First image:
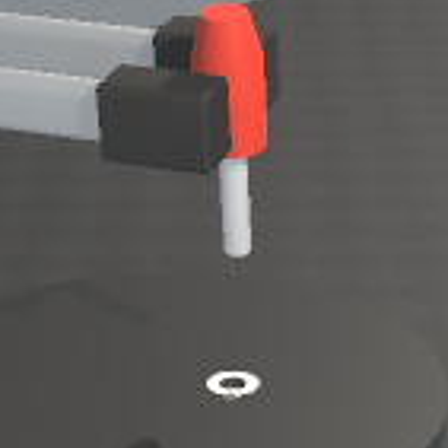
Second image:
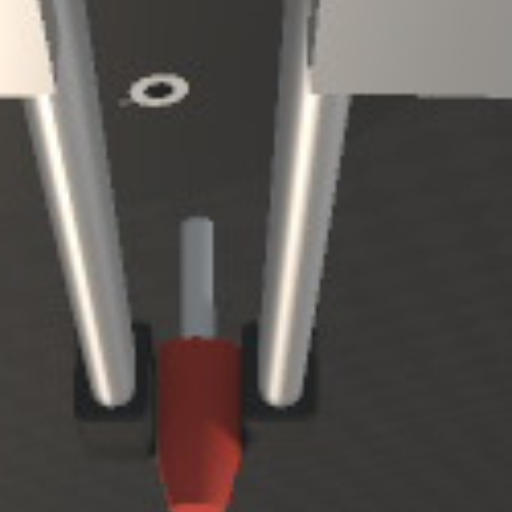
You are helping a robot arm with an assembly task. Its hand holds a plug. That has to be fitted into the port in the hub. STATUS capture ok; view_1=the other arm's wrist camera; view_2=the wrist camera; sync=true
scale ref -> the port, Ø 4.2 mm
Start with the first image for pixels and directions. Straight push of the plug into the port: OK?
Not yet. Swing the plug's back end 3° to the right and 6° further from the camera, pivoting on its tip. Shift the plug 0.9 mm to the left and 2.8 mm nearer to the camera. Then slide it straight in.
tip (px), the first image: (238, 252)
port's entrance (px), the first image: (233, 383)
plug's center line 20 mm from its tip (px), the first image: (231, 130)
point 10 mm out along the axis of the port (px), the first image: (232, 323)
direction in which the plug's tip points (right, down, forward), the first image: [0.03, 0.89, 0.45]
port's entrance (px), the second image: (159, 90)
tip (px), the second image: (198, 220)
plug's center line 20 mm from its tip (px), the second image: (197, 367)
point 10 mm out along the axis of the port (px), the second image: (167, 155)
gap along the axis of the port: 20.1 mm
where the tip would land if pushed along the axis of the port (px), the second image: (180, 87)
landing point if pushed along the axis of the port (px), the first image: (238, 375)
